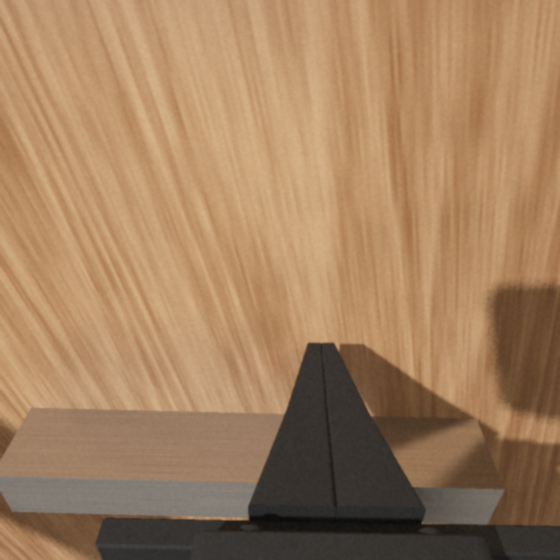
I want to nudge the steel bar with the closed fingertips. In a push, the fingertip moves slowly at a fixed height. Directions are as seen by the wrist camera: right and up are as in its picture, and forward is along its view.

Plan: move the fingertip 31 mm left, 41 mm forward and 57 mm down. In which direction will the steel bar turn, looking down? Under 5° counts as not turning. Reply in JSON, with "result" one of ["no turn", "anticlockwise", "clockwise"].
{"result": "no turn"}

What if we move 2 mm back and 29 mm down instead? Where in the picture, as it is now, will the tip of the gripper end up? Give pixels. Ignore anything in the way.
(320, 449)
